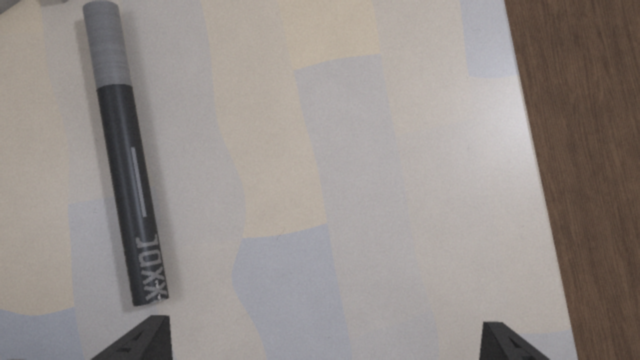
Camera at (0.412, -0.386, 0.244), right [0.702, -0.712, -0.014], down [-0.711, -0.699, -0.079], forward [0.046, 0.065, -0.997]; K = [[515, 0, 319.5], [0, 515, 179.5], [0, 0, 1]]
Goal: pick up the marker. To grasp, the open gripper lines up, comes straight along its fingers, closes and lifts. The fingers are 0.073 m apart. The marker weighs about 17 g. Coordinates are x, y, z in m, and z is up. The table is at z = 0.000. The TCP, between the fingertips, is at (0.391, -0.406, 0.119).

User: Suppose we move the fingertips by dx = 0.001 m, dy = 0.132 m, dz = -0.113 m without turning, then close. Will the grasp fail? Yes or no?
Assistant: No
